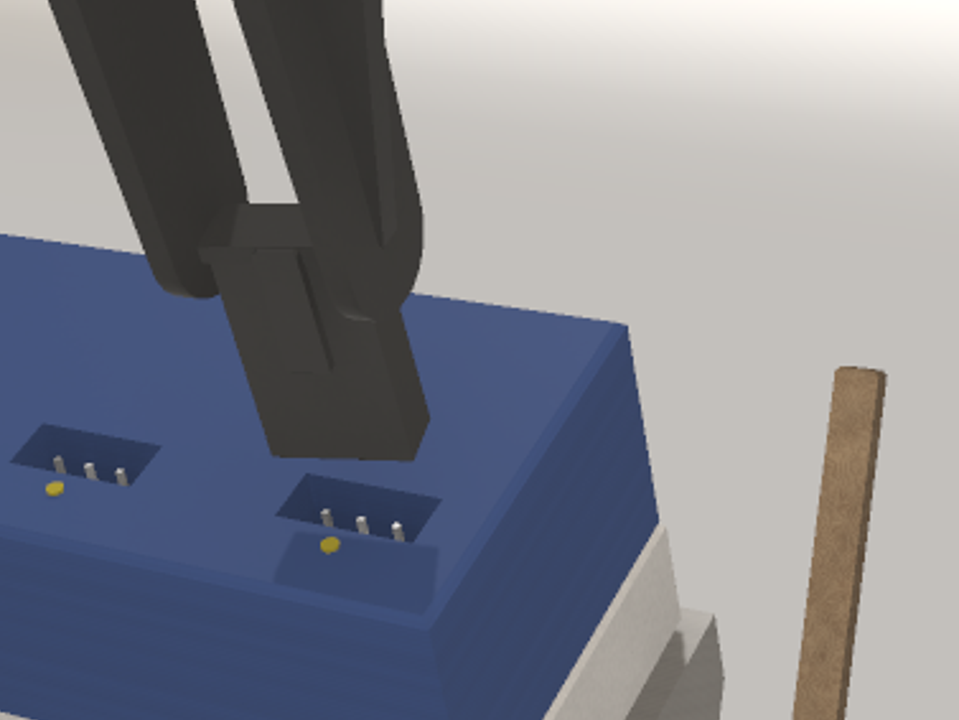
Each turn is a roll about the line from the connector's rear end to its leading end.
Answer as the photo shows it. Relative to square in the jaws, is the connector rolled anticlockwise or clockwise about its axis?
anticlockwise
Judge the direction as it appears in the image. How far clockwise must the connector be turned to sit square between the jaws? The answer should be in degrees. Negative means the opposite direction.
10
